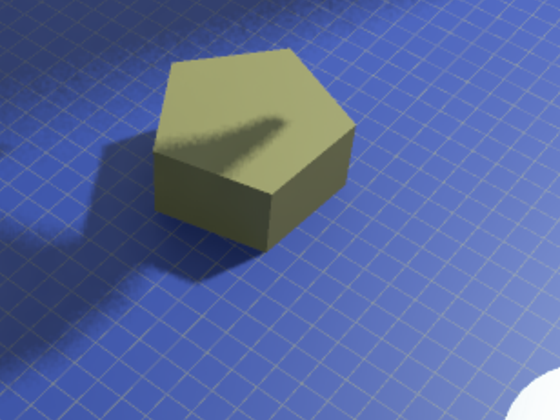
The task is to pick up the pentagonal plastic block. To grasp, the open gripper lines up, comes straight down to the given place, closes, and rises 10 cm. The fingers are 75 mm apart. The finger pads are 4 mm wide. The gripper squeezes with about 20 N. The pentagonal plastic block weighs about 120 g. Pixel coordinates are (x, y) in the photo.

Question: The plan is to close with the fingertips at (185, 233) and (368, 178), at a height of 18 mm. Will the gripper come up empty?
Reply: Yes.
